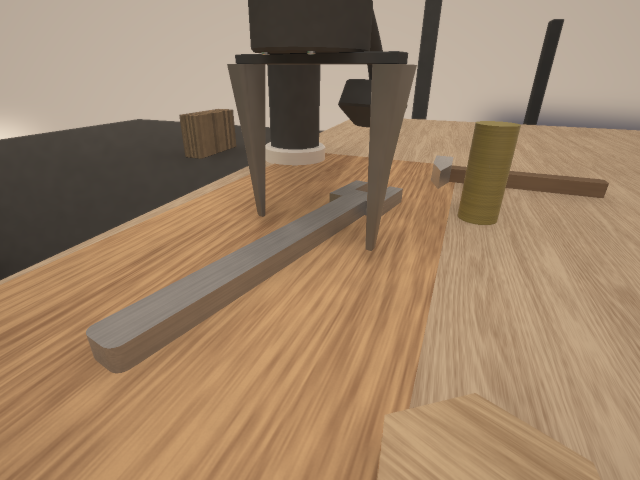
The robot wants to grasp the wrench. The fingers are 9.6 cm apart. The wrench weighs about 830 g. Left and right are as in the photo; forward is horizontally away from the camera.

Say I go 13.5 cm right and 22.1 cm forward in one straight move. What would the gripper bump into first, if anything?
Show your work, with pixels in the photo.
Path of the gripper's tip: (310, 230) to (416, 163)
Height above the table: 1.0 cm to 1.0 cm
After 21.1 cm, a finger hits the hammer at (445, 168).
Answer: The hammer
